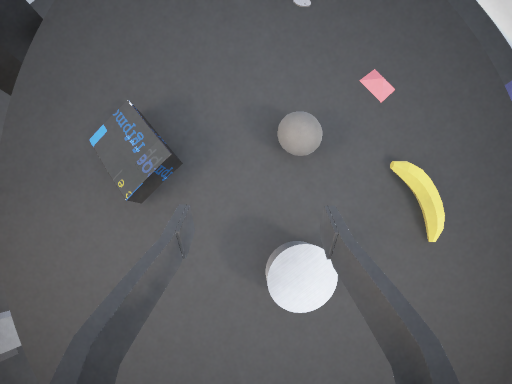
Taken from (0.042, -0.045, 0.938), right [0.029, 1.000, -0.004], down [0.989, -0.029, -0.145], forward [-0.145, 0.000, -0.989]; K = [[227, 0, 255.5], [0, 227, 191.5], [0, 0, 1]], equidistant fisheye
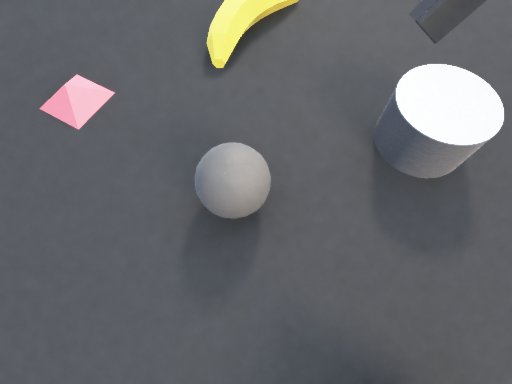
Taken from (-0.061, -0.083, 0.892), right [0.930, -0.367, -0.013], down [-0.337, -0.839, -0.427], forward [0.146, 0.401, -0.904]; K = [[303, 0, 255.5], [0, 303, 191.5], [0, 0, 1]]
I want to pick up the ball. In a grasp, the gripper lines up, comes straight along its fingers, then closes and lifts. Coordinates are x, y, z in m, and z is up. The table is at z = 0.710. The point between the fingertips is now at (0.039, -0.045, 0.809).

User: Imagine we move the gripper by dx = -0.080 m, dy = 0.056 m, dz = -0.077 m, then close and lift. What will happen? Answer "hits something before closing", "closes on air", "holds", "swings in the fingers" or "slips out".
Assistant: holds

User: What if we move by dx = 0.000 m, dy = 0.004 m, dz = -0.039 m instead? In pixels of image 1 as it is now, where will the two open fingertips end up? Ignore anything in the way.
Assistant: (212, 220) and (312, 220)

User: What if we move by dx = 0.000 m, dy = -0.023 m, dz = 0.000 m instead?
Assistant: (157, 218) and (282, 220)

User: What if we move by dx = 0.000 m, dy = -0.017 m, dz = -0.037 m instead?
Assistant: (185, 219) and (284, 221)

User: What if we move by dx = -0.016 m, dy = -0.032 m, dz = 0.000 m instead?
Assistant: (145, 192) and (266, 192)
